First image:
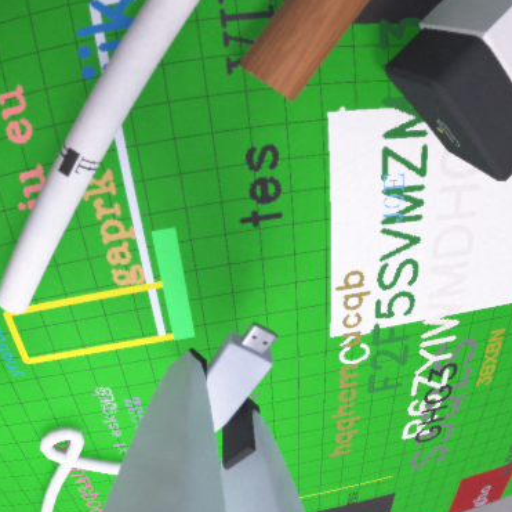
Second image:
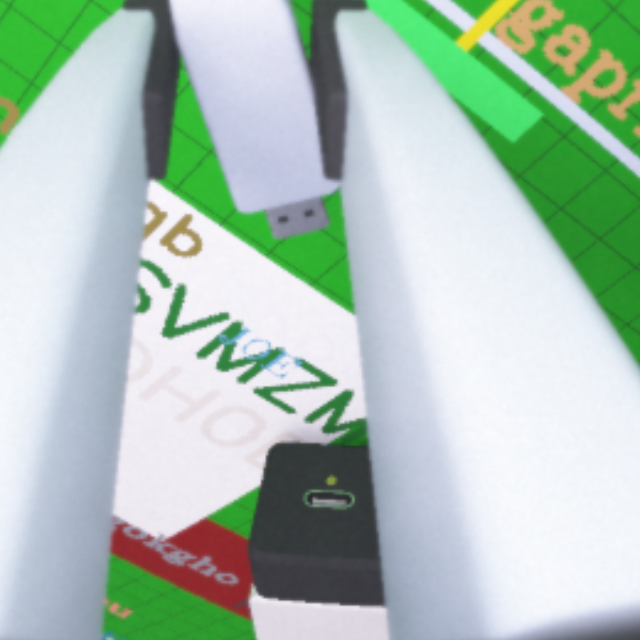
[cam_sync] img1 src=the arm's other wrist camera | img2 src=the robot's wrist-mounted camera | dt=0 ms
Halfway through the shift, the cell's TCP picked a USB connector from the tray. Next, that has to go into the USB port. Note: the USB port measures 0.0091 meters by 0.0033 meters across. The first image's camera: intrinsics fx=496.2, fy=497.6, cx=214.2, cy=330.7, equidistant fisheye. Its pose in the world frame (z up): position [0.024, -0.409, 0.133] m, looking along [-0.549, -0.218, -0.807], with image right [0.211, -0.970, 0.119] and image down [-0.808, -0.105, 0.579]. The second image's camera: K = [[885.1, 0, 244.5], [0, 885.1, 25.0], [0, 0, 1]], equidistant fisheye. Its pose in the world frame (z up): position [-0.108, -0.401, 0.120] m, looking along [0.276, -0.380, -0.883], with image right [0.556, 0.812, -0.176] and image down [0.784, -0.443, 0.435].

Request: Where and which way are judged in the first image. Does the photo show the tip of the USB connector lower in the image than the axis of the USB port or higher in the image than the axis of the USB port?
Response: Lower

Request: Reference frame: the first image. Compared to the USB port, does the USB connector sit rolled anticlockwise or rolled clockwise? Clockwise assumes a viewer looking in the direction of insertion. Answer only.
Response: Anticlockwise

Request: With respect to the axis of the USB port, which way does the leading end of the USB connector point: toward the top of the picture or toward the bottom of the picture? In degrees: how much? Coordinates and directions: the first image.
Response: Up, 9°

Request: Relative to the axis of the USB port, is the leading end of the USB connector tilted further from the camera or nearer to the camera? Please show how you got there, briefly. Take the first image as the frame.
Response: If it were straight, the USB connector would be seen about 108° from end-on
It's seen about 114° from end-on
Its tail end leans 114 - 108 = 6° further from the camera, so its leading end points nearer to the camera
Final answer: Nearer
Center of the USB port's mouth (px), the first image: (448, 133)
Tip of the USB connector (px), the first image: (266, 329)
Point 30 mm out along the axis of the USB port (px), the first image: (371, 210)
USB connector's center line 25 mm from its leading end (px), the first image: (220, 390)
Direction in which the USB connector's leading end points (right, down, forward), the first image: [0.50, -0.73, -0.46]
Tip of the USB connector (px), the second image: (301, 229)
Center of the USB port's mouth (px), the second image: (329, 499)
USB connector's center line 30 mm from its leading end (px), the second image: (240, 41)
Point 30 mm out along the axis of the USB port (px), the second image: (324, 405)
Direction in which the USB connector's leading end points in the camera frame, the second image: [0.28, 0.89, 0.37]
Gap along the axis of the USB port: 73.0 mm
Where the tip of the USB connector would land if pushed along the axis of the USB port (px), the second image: (321, 514)
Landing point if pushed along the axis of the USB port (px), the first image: (458, 140)

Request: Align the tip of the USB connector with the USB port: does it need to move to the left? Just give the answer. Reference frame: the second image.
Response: No

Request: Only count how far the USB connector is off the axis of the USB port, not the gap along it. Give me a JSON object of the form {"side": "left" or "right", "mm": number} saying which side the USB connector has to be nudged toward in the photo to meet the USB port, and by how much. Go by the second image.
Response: {"side": "right", "mm": 1.7}
